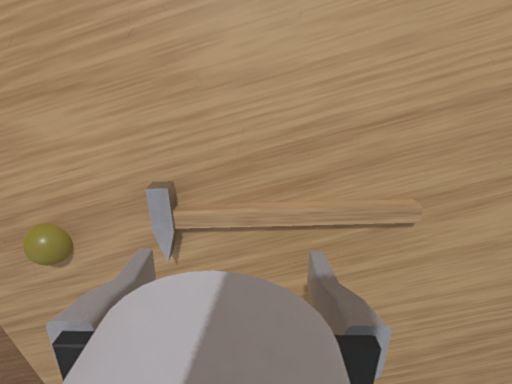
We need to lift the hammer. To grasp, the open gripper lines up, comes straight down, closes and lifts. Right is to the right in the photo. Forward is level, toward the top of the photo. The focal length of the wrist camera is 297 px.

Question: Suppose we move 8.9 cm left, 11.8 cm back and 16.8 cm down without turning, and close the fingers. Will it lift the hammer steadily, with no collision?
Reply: No

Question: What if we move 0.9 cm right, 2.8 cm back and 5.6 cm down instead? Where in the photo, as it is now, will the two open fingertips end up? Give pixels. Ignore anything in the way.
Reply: [198, 251] and [304, 252]

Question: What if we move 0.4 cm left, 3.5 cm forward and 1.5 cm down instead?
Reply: [147, 182] and [299, 185]
